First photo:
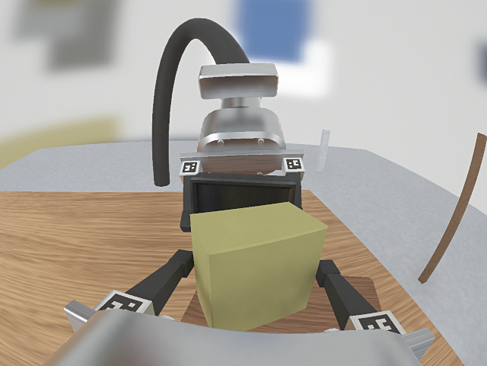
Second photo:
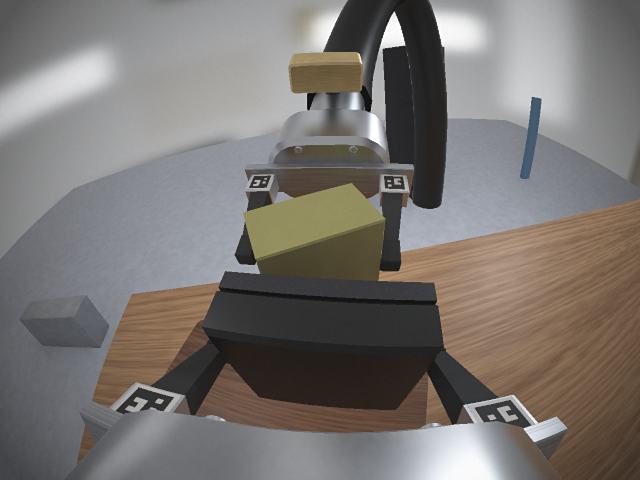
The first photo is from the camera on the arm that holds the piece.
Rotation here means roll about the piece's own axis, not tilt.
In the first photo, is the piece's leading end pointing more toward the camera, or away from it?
Away
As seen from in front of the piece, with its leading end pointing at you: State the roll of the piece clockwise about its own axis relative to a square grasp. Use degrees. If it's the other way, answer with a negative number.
0
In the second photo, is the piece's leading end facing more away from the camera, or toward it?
Toward
